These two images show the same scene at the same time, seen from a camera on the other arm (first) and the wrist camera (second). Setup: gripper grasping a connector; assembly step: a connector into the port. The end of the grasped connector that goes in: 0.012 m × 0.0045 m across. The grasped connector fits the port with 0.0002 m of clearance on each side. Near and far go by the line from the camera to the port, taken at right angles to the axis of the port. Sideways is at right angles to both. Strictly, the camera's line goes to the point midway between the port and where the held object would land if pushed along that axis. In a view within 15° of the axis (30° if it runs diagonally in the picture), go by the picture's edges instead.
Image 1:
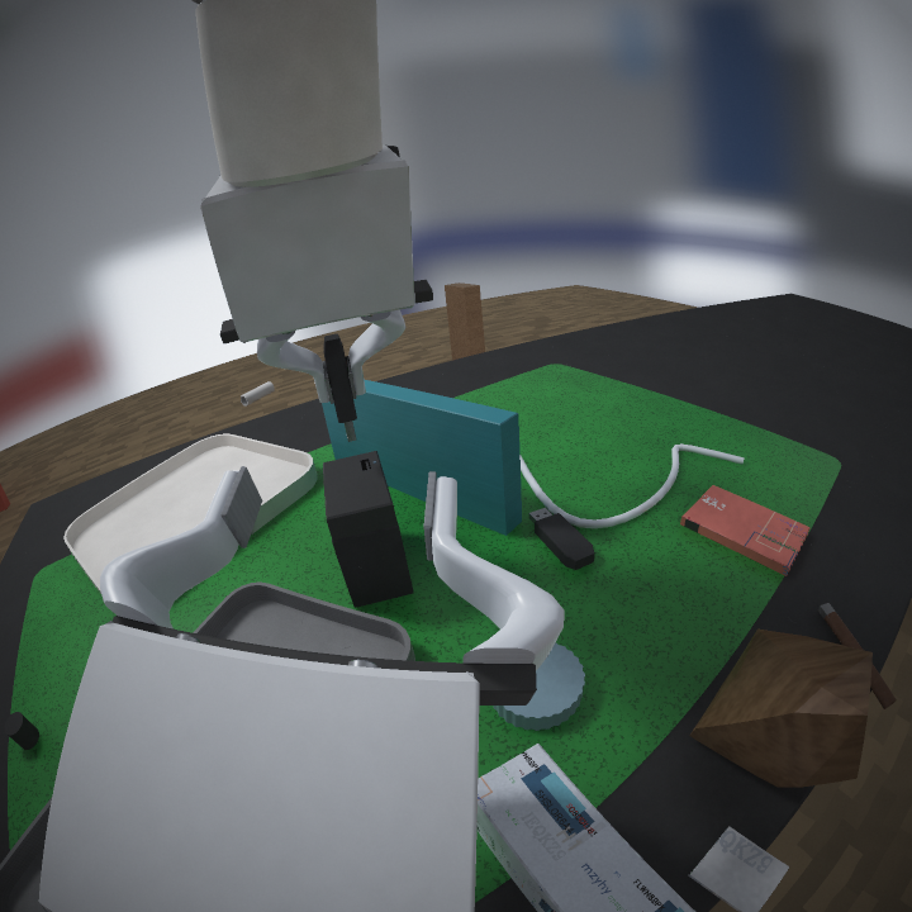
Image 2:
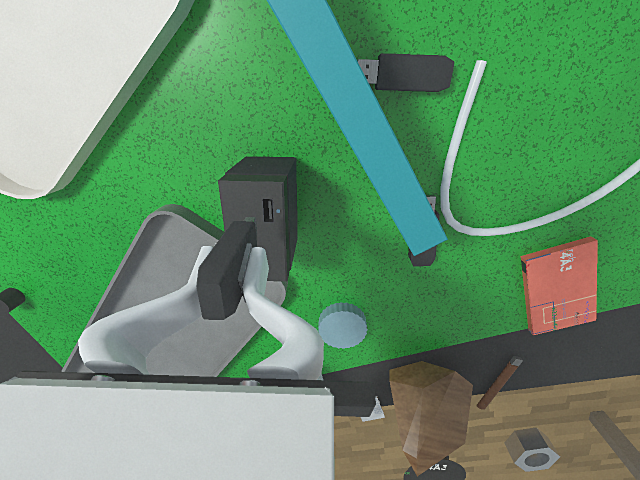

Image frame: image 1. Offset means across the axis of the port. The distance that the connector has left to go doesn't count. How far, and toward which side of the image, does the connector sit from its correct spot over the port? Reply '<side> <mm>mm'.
left 4.0mm

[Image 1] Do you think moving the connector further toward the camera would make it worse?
Yes

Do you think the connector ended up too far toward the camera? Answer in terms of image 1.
Yes
